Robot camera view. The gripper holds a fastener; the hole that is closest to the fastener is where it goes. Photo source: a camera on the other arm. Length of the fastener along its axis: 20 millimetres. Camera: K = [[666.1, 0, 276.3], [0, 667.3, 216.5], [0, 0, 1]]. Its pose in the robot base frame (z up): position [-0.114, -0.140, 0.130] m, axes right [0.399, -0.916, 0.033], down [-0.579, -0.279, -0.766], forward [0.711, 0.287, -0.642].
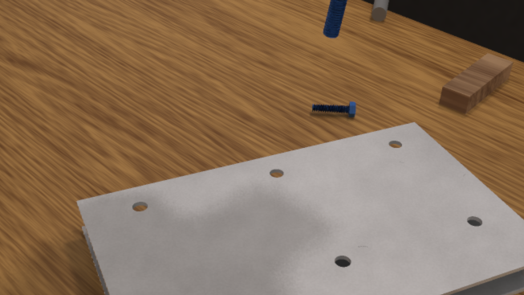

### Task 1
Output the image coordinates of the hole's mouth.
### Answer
[342, 261]
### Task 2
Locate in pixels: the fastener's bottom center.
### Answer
[330, 34]
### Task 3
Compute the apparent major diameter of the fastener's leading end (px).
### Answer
16 px
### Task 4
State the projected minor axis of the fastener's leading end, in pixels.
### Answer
9 px
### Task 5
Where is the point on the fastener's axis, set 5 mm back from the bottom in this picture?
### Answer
[335, 15]
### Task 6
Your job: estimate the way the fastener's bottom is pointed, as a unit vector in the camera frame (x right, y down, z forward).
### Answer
[-0.16, 0.67, 0.72]
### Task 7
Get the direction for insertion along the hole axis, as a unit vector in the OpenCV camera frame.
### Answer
[-0.03, 0.77, 0.64]
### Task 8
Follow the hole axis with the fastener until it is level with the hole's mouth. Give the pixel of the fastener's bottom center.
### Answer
[309, 269]
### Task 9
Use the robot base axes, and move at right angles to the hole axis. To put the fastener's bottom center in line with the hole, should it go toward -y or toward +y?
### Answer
-y
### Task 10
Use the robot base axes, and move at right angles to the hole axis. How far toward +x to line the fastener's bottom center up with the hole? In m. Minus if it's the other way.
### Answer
0.008
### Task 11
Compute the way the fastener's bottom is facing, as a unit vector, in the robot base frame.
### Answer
[0.06, 0.16, -0.98]
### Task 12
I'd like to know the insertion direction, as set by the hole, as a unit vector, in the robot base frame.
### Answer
[0.00, 0.00, -1.00]
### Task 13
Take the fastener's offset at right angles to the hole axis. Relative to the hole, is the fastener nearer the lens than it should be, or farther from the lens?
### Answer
Nearer
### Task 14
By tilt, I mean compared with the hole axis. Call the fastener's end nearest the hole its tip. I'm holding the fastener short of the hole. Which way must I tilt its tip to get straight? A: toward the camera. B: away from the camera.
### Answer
A
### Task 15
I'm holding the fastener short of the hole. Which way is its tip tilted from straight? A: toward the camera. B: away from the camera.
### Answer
B
